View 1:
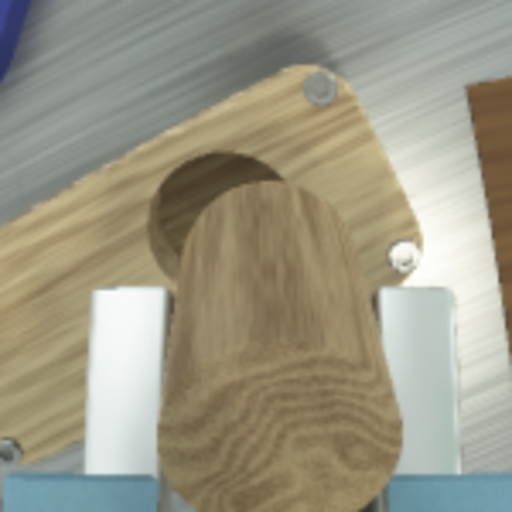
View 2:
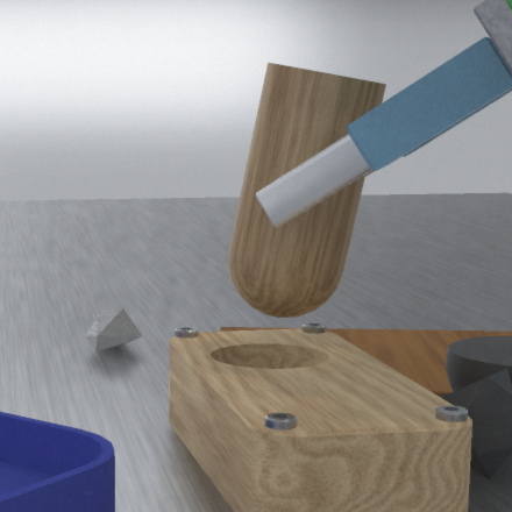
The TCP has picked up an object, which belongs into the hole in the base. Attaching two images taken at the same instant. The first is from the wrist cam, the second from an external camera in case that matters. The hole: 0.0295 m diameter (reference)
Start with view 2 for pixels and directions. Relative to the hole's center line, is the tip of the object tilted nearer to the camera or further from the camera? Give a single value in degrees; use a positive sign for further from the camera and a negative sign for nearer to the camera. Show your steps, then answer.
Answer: If it were straight, the object would be seen about 80° from end-on
It's seen about 79° from end-on
Its rear end leans 80 - 79 = 1° nearer to the camera, so its tip points further from the camera
So: 1
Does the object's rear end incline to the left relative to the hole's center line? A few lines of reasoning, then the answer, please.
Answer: Tip at (274,314)
50 mm back along its center line: (316,119)
If it were straight, that would be at (277,116)
The difference has a component of 38.6 px to the right
At about 4.1 px/mm, that's 38.6 / 4.1 = 9.4 mm
Its rear end leans asin(9.4 / 50) = 11° that way, so its tip points to the left
So: No
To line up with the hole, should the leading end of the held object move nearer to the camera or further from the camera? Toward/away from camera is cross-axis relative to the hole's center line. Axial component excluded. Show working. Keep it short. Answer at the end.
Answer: View 2: tip at (274,314), hole at (269,355)
View 1: tip at (267,235), hole at (224,228)
Let g be the gap along the axis, d the offset away from view 2's camera, and s the offset to the right in view 2
s ≈ 0.9 mm
In view 2 it looks 10.5 mm out along the axis: 0.98 g + 0.21 d = 10.5
In view 1 it looks 7.8 mm across the axis (right is positive): 0.89 d + 0.45 s = 7.8
Solving: g = 8.9 mm, d = 8.3 mm
So: Nearer
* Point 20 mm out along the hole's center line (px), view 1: (217,254)
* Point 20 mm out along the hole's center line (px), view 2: (271,276)
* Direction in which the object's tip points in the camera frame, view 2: [-0.18, 0.96, 0.22]
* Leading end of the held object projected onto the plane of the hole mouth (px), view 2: (273,348)
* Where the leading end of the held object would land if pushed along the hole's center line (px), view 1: (267,224)
